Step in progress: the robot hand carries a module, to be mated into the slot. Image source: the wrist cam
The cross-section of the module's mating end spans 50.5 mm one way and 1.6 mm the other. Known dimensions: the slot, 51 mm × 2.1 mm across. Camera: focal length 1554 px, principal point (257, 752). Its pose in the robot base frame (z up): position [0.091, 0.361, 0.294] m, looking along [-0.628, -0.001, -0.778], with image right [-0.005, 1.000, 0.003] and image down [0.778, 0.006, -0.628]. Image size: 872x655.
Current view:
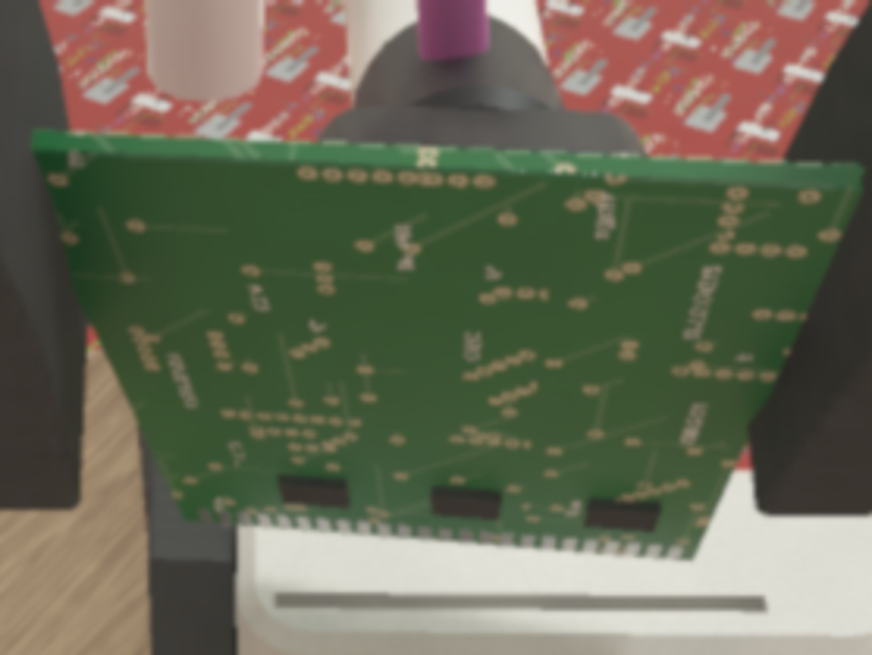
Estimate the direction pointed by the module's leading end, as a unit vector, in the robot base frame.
[-0.45, 0.12, -0.88]

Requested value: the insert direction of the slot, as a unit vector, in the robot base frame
[-0.13, 0.00, -0.99]

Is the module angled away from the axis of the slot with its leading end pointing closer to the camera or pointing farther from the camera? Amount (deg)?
farther, 20.4°

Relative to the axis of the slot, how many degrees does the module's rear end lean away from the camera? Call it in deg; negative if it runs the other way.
-20.4

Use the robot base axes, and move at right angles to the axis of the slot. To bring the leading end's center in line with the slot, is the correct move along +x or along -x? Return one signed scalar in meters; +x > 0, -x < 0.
0.0019

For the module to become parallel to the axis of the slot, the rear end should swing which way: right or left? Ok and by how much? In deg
right, 2.8°

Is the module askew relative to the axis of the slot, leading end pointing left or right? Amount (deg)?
right, 2.8°

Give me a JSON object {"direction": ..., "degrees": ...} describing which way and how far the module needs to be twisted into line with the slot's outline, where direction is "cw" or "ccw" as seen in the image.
{"direction": "ccw", "degrees": 8.2}

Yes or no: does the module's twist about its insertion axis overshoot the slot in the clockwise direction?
Yes

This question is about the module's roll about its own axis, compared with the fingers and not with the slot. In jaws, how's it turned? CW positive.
+7.0°

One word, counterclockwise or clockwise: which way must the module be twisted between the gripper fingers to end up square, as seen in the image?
counterclockwise
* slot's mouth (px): (520, 602)
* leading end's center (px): (433, 534)
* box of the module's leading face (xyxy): [190, 507, 687, 562]
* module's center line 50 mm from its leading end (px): (423, 283)
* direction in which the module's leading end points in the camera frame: [0.12, 0.21, 0.97]
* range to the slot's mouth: 16.4 cm
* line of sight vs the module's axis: 19.9°
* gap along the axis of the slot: 0.0085 m
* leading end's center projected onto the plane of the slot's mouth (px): (425, 586)
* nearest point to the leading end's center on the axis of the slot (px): (533, 550)
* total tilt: 20.6°
